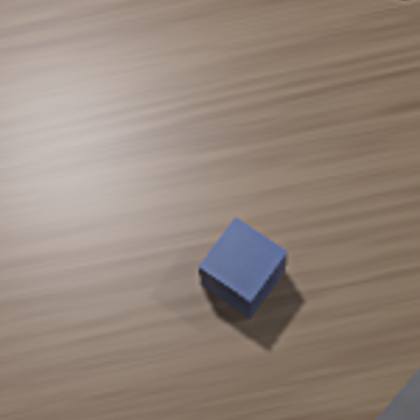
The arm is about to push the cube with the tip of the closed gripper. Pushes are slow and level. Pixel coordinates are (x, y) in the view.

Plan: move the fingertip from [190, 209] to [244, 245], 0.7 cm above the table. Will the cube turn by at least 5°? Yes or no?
Yes
